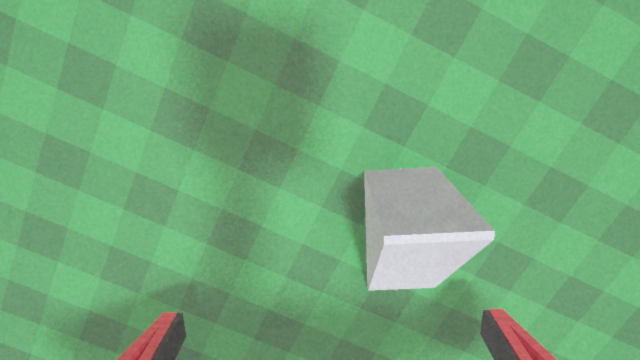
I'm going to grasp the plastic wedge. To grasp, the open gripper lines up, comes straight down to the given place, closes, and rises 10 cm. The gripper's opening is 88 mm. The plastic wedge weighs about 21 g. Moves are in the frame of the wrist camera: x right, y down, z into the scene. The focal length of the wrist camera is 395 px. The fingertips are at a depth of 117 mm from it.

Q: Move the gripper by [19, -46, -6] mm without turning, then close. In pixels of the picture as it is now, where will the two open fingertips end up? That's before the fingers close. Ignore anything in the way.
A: [245, 169] and [558, 163]

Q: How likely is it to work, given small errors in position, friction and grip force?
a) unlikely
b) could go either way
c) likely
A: a

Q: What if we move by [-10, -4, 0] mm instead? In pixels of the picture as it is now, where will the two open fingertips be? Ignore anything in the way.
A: [151, 311] and [446, 308]

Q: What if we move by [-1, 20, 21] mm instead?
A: [202, 358] and [453, 357]
